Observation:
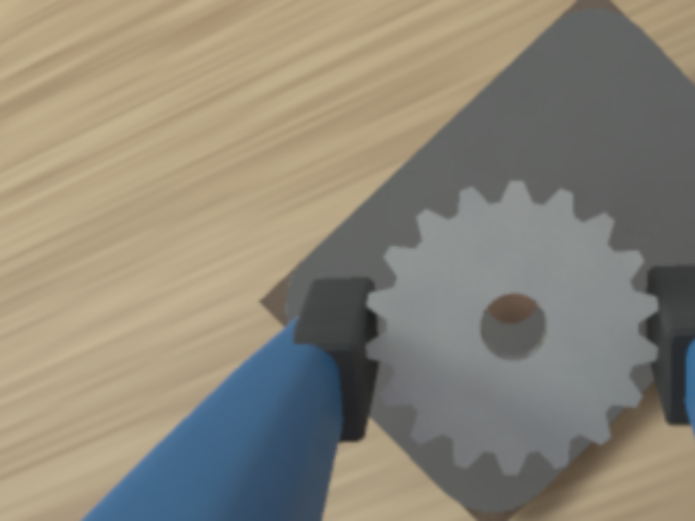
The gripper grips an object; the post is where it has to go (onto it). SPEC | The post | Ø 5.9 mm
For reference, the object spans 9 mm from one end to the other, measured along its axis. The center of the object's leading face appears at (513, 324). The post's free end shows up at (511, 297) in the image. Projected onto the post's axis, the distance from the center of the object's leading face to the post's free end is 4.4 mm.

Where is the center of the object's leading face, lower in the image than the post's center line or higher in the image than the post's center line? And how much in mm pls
lower, 2.6 mm
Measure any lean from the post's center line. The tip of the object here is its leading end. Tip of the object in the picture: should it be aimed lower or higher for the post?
higher
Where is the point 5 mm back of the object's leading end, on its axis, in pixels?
(513, 325)
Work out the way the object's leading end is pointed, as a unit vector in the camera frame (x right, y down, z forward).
[-0.09, 0.07, 0.99]
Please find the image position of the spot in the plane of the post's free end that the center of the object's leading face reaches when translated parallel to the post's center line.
(513, 321)
